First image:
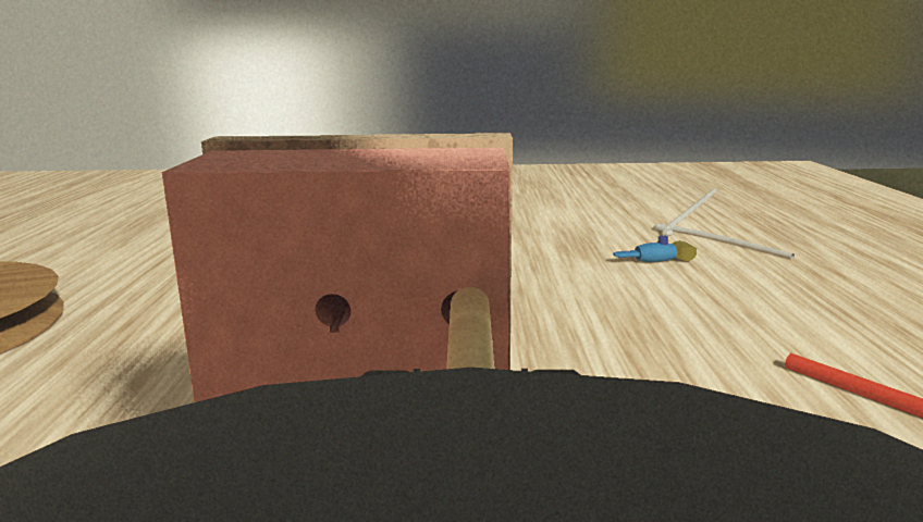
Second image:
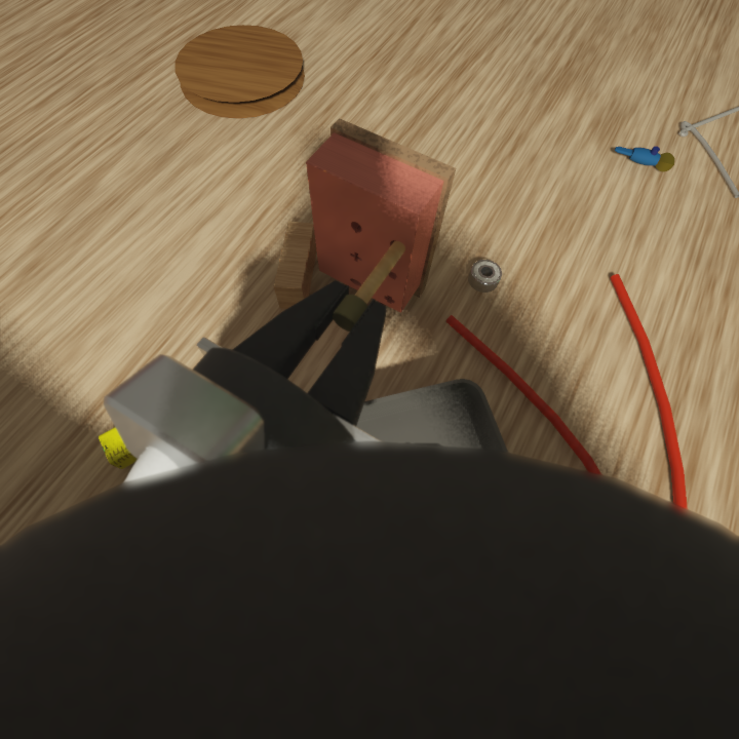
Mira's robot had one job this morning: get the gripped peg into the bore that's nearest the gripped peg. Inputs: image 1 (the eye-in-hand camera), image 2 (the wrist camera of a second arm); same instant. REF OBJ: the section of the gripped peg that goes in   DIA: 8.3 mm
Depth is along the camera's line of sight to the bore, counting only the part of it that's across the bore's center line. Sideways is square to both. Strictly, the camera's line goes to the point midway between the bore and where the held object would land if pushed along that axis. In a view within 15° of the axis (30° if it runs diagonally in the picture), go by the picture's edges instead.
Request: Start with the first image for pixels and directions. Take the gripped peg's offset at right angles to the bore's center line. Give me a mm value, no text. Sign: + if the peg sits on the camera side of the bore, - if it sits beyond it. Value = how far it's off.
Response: 1.1
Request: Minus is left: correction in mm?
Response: -1.9 mm
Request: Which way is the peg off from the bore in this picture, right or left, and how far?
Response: Right, 1.9 mm
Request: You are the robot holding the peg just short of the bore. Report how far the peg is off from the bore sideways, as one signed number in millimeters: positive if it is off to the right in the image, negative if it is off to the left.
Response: +1.9 mm
